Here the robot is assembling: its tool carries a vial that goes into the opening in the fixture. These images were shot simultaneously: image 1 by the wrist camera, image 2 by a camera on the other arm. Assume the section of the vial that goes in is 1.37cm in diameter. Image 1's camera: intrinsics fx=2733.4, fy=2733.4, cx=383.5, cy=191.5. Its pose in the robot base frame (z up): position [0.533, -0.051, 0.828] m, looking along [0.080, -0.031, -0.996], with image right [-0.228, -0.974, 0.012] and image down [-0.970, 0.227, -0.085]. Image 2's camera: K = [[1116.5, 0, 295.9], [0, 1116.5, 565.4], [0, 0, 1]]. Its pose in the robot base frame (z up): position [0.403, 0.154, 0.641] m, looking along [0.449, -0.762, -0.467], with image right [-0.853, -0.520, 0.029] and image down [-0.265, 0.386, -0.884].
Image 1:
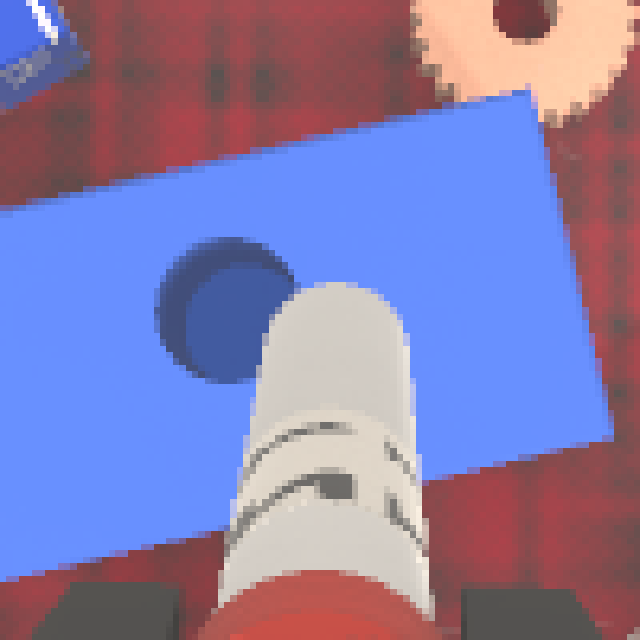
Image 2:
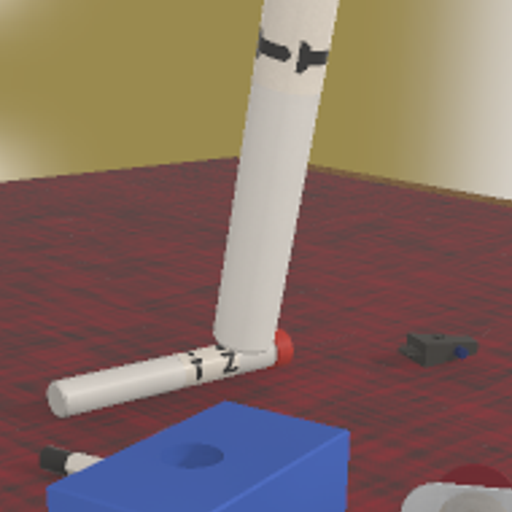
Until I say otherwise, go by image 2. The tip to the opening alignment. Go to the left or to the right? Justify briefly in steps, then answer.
Tip at (242, 341), opening at (191, 455)
Gap along the axis ≈ 26.3 mm
Pushed straight in, it lands at (242, 449)
Its miss has a component of 50.9 px to the right
Scale that way ≈ 4.26 px/mm
Offset = 50.9 / 4.26 = 11.9 mm
=> Left
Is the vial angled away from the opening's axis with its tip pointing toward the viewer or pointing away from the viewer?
Away
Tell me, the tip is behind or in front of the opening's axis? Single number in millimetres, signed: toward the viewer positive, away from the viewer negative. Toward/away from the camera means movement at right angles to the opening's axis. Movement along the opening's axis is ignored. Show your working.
Tip at (242, 341), opening at (191, 455)
Gap along the axis ≈ 26.3 mm
Pushed straight in, it lands at (242, 449)
Its miss has a component of 6.2 px away from the viewer
Scale that way ≈ 1.61 px/mm
Offset = 6.2 / 1.61 = 3.9 mm
=> -3.9
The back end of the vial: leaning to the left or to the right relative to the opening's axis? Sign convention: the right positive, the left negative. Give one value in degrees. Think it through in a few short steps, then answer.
Tip at (242, 341)
50 mm back along its center line: (281, 115)
If it were straight, that would be at (244, 103)
The difference has a component of 35.8 px to the right
At about 4.93 px/mm, that's 35.8 / 4.93 = 7.3 mm
Its back end leans asin(7.3 / 50) = 8° that way, so its tip points to the left
=> +8
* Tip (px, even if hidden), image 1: (336, 351)
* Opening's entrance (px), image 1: (228, 310)
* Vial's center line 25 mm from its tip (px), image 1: (333, 408)
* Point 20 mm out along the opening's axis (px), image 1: (219, 301)
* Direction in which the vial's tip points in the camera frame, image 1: [-0.01, -0.14, 0.99]
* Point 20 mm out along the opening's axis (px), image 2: (189, 372)
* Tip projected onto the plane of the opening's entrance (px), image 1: (337, 358)
